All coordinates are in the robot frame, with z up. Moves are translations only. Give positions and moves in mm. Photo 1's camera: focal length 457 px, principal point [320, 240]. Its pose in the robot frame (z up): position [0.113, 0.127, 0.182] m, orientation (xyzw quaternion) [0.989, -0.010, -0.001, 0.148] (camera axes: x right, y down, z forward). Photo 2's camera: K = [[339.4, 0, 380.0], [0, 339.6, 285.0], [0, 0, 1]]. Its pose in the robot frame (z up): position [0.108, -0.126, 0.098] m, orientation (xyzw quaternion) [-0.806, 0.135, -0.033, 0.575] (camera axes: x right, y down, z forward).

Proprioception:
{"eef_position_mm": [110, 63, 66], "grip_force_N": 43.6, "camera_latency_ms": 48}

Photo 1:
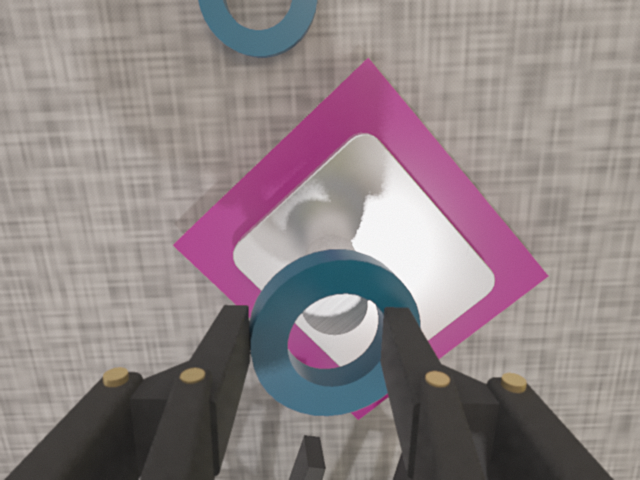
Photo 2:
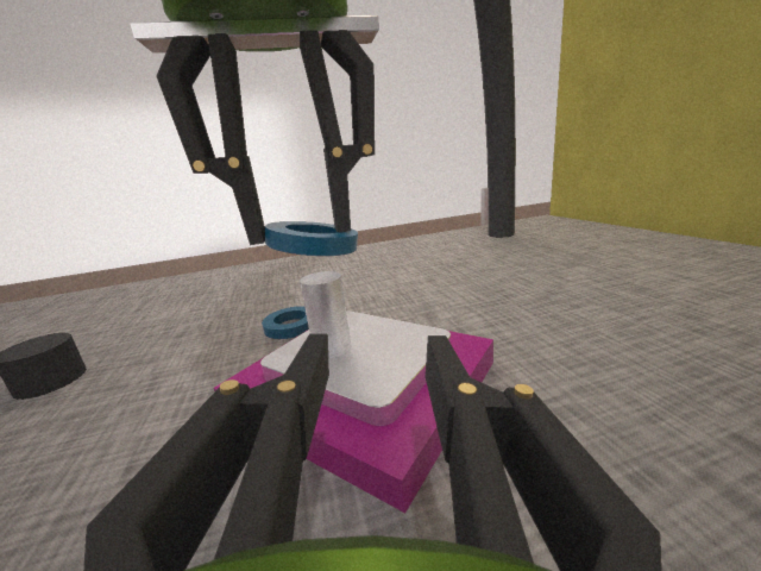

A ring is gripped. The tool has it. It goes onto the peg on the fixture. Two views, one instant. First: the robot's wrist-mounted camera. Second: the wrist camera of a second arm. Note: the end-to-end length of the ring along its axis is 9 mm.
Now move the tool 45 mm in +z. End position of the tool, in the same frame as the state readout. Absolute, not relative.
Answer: [110, 63, 111]
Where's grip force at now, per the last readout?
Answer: 43.6 N
